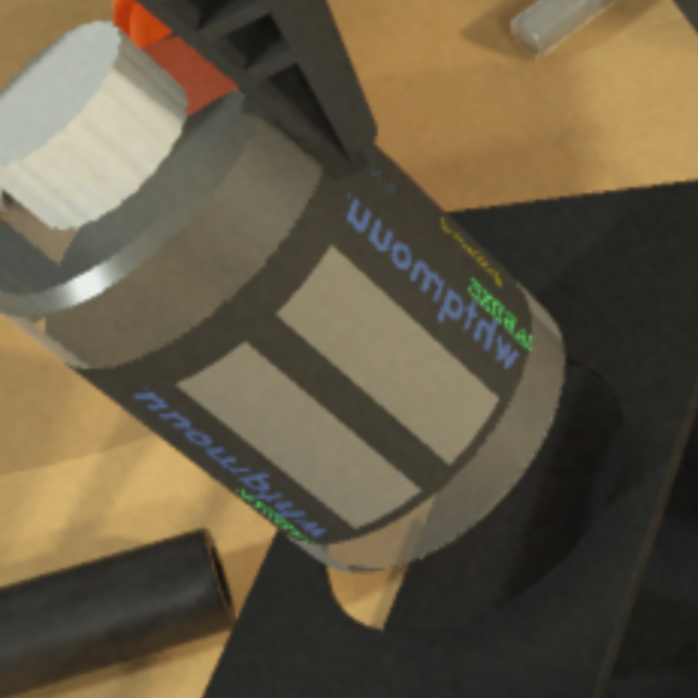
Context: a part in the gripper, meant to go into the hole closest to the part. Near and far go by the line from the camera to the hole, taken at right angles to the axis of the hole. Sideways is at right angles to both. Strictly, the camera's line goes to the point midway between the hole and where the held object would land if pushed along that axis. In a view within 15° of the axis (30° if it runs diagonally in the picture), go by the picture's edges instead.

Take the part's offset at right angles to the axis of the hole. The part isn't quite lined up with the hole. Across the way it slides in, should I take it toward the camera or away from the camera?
toward

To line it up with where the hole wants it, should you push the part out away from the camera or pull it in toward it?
Pull in

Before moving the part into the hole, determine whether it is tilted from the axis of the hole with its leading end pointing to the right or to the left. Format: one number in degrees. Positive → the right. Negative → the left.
7

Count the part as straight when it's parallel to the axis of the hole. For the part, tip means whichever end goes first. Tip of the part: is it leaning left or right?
Right.

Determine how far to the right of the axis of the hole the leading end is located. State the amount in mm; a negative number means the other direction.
1.1
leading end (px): [437, 437]
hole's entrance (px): [470, 487]
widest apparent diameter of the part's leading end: 307 px
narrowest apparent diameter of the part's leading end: 169 px
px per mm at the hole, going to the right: 6.7
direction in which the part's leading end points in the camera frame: [0.49, 0.58, 0.65]

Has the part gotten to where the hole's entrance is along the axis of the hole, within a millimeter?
no
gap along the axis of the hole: 10.2 mm
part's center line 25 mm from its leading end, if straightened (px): [346, 331]
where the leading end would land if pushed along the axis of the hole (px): [472, 477]
